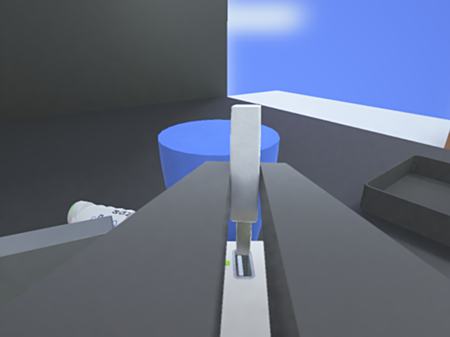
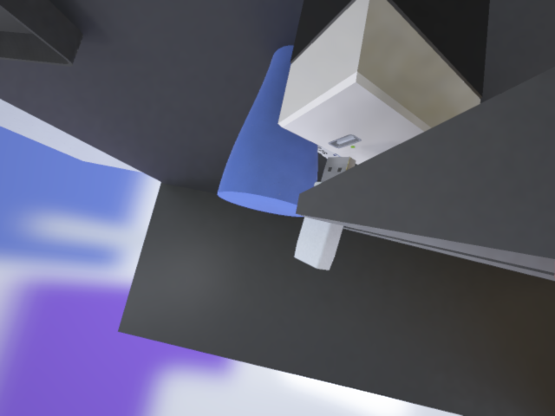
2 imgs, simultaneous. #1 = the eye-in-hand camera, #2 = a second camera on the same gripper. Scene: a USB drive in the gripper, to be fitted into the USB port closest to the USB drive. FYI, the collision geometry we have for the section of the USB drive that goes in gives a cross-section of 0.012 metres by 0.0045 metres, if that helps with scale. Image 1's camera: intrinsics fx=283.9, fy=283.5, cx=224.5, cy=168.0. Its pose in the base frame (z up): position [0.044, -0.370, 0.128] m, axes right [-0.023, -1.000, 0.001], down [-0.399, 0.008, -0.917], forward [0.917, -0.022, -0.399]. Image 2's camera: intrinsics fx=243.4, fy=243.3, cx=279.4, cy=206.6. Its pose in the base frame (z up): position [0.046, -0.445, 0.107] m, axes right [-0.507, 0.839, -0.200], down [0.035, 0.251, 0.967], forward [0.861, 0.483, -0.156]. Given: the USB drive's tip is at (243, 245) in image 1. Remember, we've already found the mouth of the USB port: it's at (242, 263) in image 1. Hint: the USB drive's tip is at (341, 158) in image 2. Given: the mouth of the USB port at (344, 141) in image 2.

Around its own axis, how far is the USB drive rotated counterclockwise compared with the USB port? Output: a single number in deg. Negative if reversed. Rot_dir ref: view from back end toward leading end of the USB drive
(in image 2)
-8
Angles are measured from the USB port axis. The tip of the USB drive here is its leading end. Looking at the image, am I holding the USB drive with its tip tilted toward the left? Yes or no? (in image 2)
No
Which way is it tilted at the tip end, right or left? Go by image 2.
right
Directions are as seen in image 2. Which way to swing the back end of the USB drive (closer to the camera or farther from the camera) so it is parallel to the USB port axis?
Closer
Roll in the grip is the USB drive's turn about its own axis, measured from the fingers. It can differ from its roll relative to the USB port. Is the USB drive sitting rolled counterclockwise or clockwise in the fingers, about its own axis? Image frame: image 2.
Clockwise
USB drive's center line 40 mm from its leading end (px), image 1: (246, 125)
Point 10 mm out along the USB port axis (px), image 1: (243, 239)
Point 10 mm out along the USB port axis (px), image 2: (340, 163)
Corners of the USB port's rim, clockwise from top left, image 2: (329, 143), (351, 135), (360, 140), (338, 147)
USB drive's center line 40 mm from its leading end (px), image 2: (315, 249)
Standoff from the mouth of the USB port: 7.7 mm
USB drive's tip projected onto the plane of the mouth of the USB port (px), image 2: (344, 141)
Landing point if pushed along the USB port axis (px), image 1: (243, 263)
